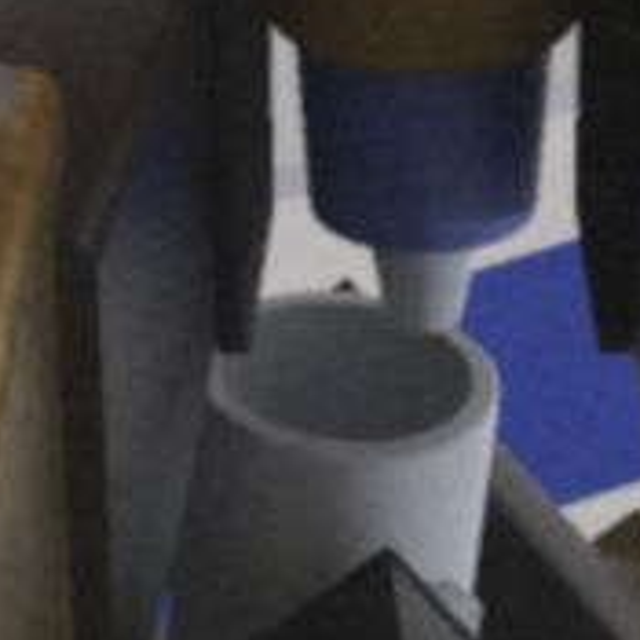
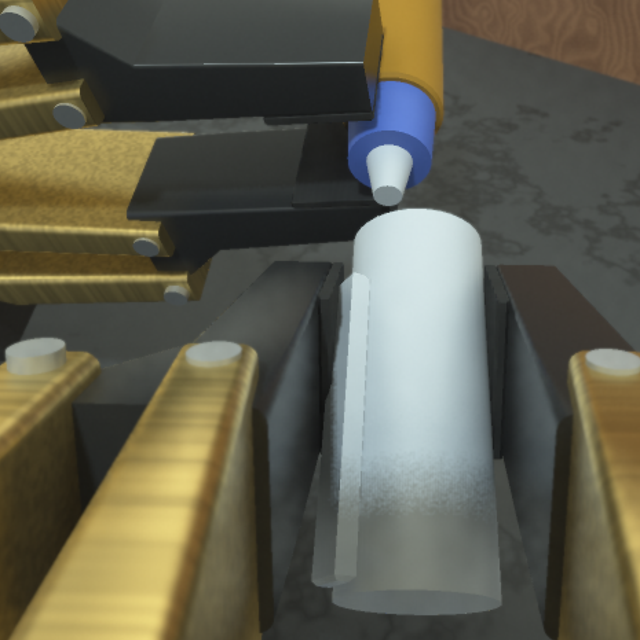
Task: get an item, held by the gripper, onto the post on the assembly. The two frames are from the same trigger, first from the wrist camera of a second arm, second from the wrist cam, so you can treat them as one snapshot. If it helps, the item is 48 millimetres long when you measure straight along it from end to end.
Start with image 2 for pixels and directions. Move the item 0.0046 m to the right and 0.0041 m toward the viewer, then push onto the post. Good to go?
Not yet. That move goes the wrong way. Swing the item's tail end 6° toward the viewer, pivoting on its leading end. Shift the item 0.0046 m to the left and 0.0041 m toward the viewer. Then guide it straight on.
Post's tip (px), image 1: (423, 314)
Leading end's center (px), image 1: (346, 367)
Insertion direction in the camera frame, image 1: [0.00, -0.96, -0.27]
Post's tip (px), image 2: (387, 195)
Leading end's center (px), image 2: (417, 245)
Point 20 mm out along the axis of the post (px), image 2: (382, 306)
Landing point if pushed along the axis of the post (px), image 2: (417, 215)
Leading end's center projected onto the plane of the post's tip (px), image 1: (345, 278)
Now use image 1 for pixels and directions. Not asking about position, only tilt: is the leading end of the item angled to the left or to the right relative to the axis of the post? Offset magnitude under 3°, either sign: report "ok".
Right
